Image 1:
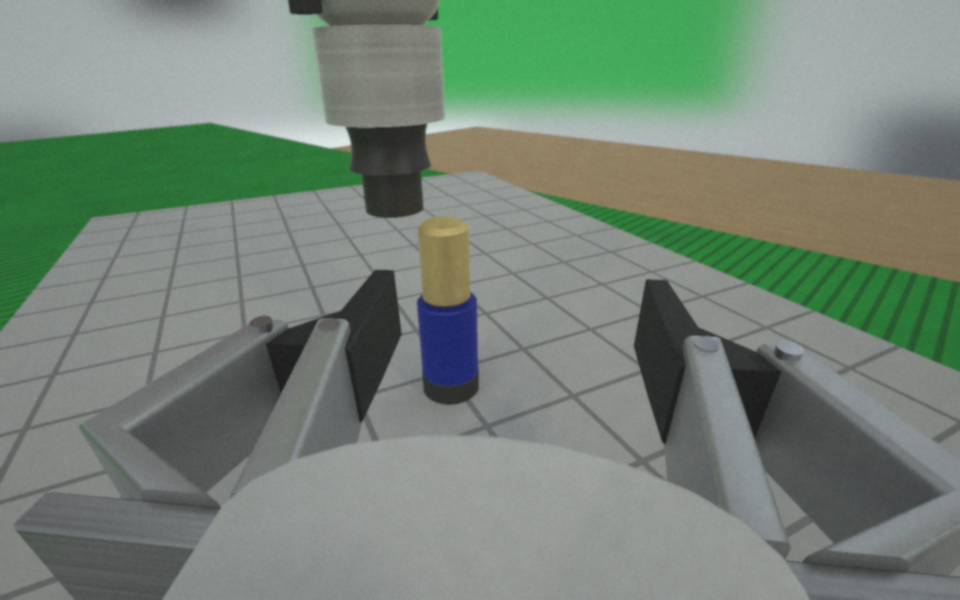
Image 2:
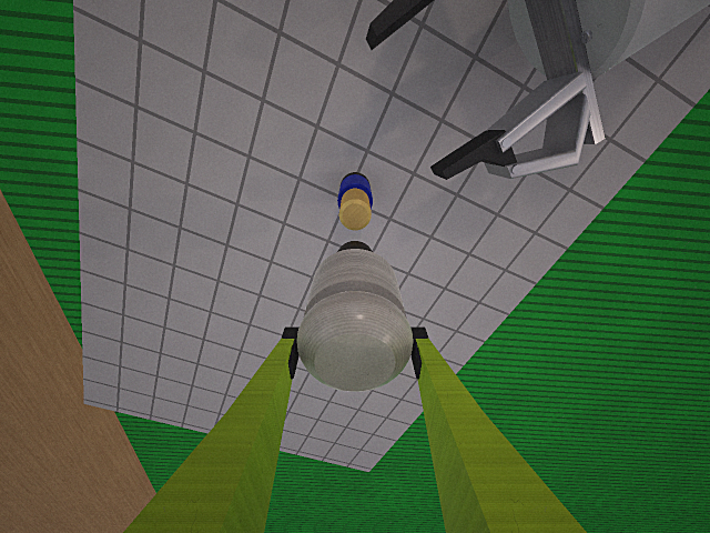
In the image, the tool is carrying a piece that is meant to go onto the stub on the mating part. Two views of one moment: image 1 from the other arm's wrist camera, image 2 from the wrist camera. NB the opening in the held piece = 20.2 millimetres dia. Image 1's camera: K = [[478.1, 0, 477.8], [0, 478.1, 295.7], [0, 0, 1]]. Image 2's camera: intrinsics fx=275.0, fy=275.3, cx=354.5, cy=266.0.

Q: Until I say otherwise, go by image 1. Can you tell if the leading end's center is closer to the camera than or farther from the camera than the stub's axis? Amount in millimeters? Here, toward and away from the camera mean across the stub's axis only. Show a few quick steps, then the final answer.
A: Image 1: leading end at (395, 209), stub at (442, 222)
Image 2: leading end at (354, 257), stub at (355, 216)
Let g be the gap along the axis, d the offset away from image 1's camera, and s the offset to the right in image 1
s ≈ -17.6 mm
In image 1 it looks 5.8 mm out along the axis: 0.95 g + 0.31 d + 0.02 s = 5.8
In image 2 it looks -0.2 mm across the axis (right is positive): -0.68 d - 0.74 s = -0.2
Solving: g = 0.1 mm, d = 19.4 mm
Answer: farther, 19.4 mm
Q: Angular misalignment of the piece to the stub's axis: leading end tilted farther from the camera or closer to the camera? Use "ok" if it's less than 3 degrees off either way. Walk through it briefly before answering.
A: If it were straight, the piece would be seen about 74° from end-on
It's seen about 74° from end-on
Its tail end leans 74 - 74 = 0°
Answer: ok
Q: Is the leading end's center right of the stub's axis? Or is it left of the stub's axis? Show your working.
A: Leading end at (395, 209), stub at (442, 222)
Gap along the axis ≈ 0.2 mm
Pushed straight on, it lands at (395, 210)
Its miss has a component of 46.6 px left
Scale that way ≈ 2.65 px/mm
Offset = 46.6 / 2.65 = 17.6 mm
Answer: left
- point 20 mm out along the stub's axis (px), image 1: (439, 166)
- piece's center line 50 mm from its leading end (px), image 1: (381, 70)
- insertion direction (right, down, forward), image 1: [0.02, 0.89, 0.45]
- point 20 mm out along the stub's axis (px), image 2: (355, 228)
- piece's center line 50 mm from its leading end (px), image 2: (354, 306)
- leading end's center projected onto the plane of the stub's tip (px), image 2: (354, 257)
